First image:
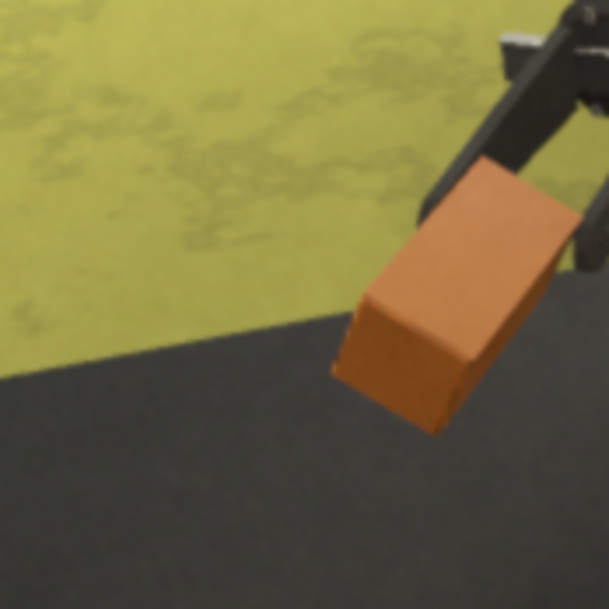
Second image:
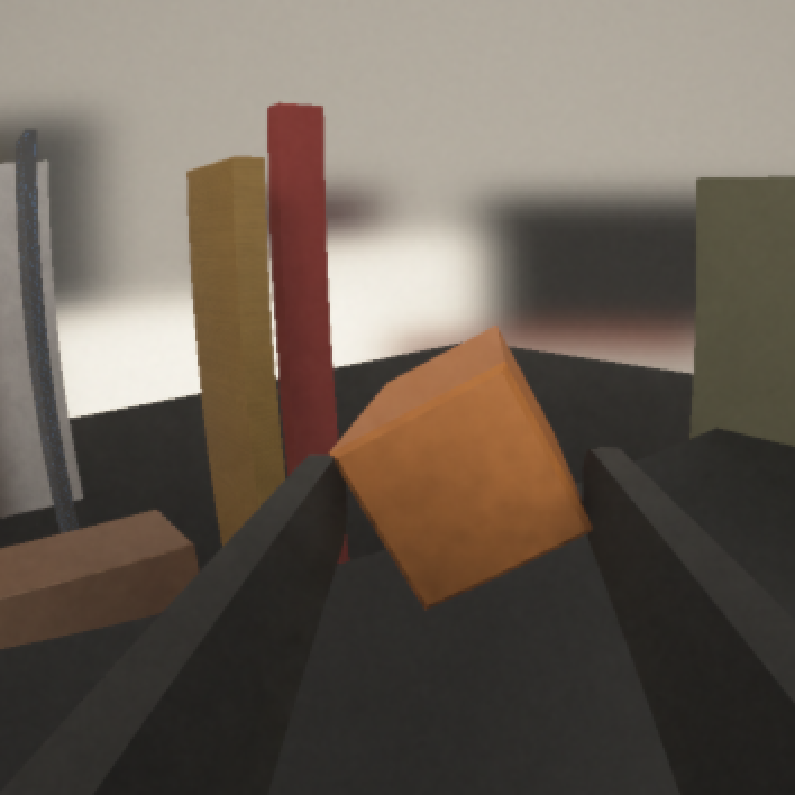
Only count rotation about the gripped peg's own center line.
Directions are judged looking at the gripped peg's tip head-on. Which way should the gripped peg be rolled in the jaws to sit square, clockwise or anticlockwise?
anticlockwise

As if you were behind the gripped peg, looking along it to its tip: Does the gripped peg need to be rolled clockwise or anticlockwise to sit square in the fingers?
clockwise
